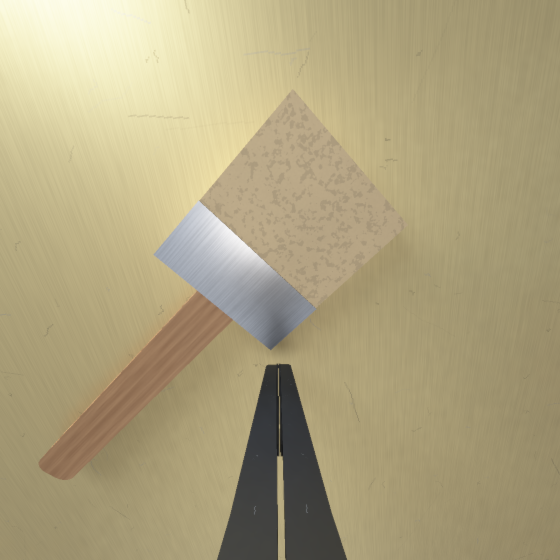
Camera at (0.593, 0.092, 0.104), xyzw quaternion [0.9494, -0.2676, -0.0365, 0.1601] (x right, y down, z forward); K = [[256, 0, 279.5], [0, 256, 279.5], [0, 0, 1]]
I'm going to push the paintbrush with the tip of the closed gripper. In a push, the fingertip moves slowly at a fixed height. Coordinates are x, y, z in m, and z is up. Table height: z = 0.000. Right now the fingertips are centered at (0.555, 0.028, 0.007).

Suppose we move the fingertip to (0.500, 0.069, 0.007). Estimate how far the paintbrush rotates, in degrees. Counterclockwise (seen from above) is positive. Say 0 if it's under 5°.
-16

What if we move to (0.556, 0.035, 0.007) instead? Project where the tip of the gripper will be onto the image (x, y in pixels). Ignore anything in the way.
(271, 354)

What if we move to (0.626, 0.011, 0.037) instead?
(497, 368)

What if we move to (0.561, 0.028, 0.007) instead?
(289, 362)

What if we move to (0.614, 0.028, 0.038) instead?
(447, 348)

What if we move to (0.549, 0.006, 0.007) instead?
(291, 405)
